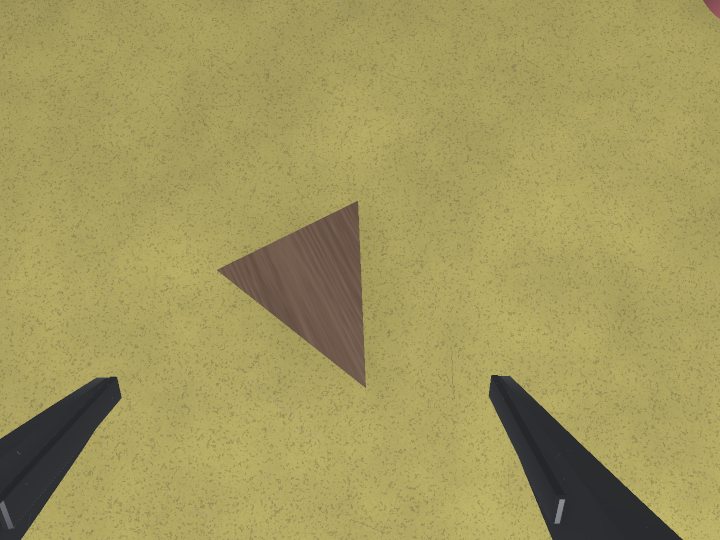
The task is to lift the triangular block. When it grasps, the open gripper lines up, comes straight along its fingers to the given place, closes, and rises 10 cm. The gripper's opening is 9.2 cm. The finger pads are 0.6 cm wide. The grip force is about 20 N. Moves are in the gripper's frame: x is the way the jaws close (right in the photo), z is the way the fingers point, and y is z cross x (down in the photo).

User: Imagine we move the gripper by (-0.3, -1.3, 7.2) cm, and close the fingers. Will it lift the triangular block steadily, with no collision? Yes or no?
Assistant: No

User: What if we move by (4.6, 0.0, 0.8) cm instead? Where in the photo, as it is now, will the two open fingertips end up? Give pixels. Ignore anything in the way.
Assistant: (308, 368) and (649, 367)

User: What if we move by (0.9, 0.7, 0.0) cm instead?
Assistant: (161, 409) and (521, 408)

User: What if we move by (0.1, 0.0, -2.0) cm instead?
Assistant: (70, 446) and (522, 443)

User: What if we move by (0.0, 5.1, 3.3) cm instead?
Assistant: (194, 448) and (446, 447)

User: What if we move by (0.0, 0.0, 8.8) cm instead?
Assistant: (224, 267) and (429, 267)

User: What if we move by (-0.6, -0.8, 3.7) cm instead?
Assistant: (156, 298) and (438, 298)
